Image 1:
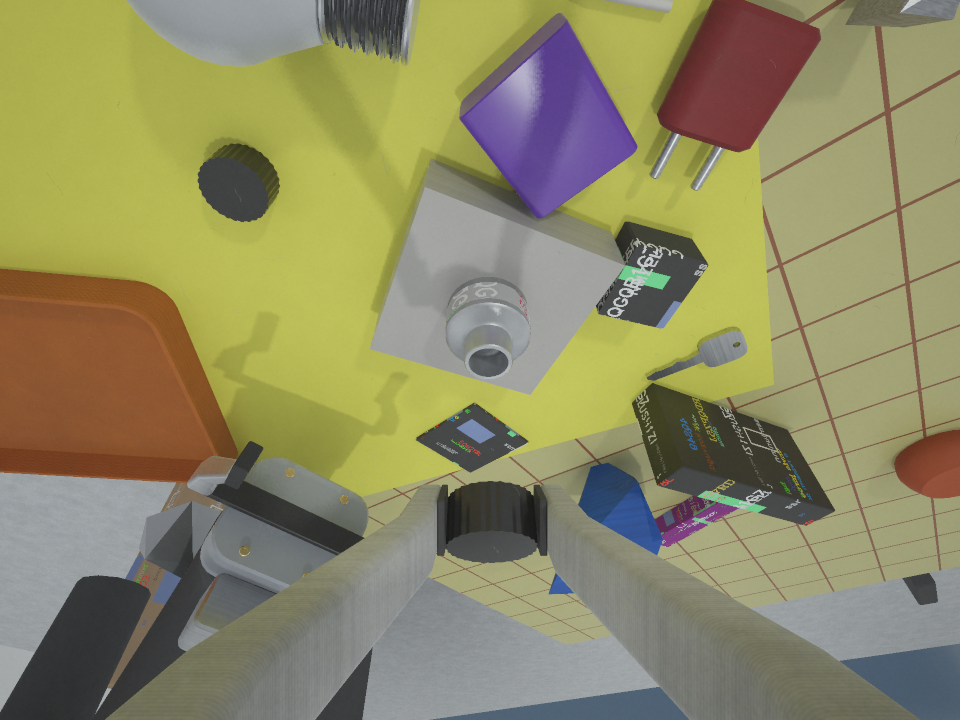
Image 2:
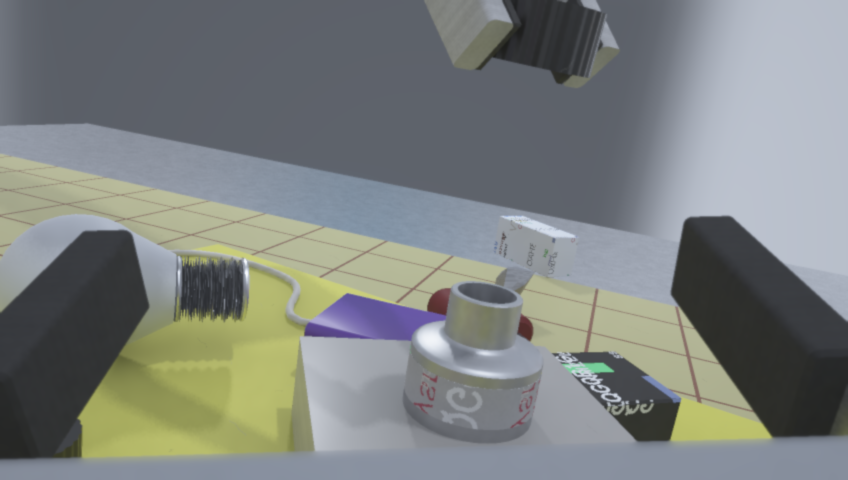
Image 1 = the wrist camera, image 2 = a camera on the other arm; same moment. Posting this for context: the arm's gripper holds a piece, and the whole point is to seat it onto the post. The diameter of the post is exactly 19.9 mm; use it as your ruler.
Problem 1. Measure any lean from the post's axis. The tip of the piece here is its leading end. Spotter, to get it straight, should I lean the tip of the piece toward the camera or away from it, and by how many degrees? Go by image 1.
Away from the camera, 5°

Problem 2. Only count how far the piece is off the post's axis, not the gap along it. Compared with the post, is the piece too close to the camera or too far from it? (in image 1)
Too far

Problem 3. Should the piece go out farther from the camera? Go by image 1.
No

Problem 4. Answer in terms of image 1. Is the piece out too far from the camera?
Yes
